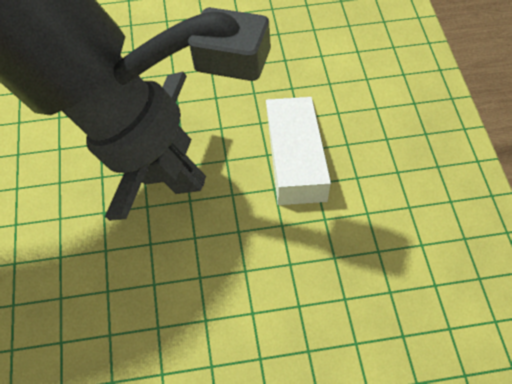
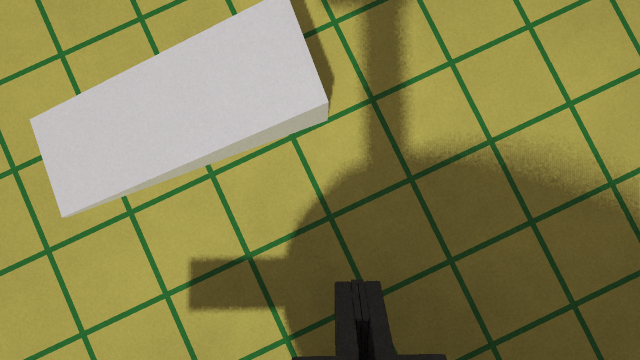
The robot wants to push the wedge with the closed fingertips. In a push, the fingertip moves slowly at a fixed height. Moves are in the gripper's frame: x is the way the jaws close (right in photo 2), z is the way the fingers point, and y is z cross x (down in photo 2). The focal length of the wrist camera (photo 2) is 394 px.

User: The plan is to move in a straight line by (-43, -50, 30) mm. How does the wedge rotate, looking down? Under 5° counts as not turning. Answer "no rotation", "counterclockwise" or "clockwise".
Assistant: no rotation

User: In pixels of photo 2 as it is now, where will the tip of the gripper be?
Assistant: (217, 126)
